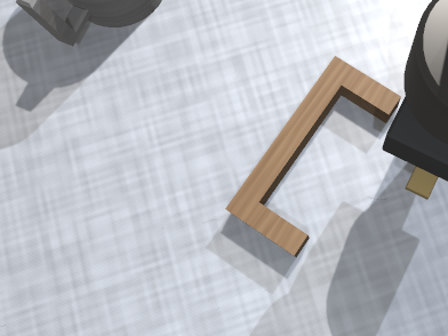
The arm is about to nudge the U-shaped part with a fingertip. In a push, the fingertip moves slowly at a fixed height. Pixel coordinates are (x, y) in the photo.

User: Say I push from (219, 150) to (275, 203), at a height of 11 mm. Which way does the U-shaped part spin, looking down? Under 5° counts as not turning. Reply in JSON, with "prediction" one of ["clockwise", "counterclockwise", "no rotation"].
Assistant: {"prediction": "counterclockwise"}
